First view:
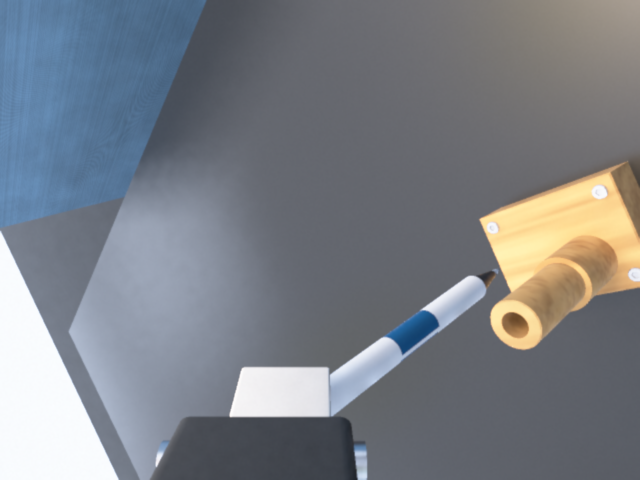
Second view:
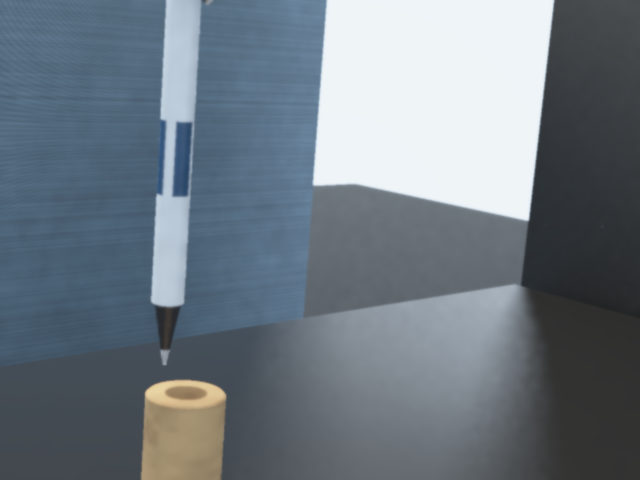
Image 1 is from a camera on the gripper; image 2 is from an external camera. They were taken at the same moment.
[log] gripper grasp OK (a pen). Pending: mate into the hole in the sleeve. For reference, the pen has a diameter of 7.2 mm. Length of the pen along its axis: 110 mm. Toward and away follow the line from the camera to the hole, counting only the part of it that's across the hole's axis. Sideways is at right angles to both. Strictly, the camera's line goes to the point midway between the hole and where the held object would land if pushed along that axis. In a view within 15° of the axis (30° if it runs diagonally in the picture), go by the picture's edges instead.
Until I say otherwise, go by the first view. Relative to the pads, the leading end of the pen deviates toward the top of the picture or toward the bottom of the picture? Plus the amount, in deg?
3.0 deg up

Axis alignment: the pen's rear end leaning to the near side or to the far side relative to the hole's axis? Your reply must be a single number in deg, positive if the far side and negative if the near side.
1.0

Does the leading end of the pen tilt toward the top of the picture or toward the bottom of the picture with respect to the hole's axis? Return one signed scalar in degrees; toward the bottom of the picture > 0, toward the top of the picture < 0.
-1.3
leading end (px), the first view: (498, 269)
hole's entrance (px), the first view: (514, 325)
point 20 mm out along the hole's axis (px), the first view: (483, 352)
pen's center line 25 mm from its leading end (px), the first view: (456, 301)
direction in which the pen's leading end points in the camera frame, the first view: [0.70, -0.32, 0.64]
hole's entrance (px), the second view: (186, 392)
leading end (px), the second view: (164, 364)
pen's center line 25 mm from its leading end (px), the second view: (170, 257)
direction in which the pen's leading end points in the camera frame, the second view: [-0.08, 0.97, 0.21]
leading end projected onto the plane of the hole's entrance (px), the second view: (164, 365)
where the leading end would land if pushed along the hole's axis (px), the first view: (498, 269)
